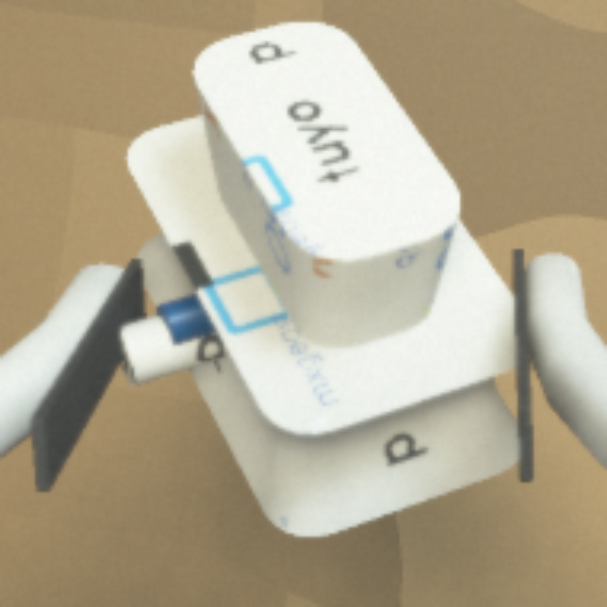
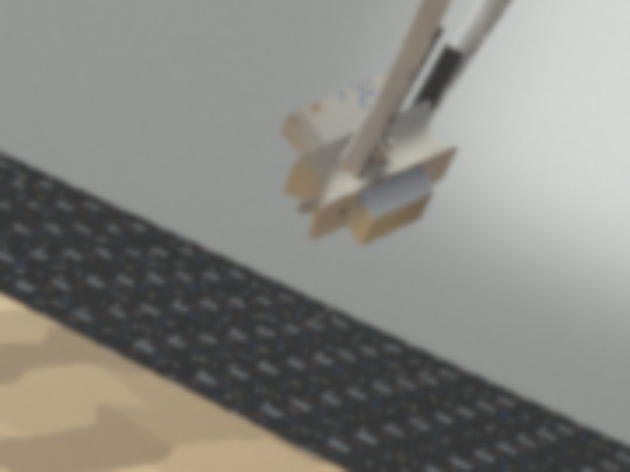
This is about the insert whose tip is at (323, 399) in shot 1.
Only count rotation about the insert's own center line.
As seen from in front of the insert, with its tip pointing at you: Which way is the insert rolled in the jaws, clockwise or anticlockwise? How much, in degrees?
clockwise, 26 degrees
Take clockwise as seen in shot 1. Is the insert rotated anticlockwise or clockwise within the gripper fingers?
anticlockwise
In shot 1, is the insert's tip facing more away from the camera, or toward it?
away
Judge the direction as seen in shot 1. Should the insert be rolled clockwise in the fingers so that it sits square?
yes
